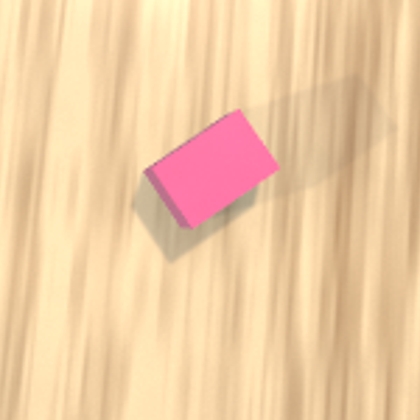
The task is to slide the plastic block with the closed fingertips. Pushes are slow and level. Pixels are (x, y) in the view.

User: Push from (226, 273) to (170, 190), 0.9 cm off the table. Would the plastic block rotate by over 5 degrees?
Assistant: Yes
